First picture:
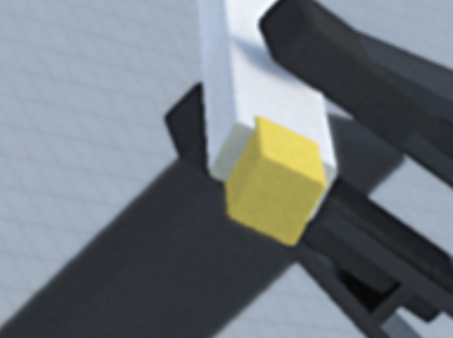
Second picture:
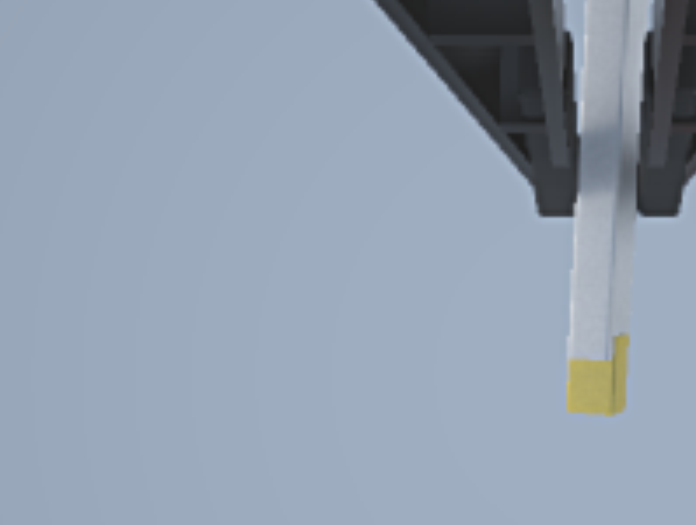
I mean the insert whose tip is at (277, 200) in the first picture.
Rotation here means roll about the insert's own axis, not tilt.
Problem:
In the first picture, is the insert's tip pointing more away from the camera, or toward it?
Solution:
Toward
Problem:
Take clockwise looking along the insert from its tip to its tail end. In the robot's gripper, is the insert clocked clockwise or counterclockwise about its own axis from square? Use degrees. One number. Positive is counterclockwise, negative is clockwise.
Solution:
15.7
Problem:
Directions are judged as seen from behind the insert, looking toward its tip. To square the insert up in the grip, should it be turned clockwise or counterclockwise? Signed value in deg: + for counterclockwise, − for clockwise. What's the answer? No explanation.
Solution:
15.7
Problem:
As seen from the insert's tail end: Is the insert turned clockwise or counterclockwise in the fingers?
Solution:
Clockwise
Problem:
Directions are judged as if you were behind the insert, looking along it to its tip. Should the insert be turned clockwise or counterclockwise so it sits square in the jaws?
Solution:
Counterclockwise
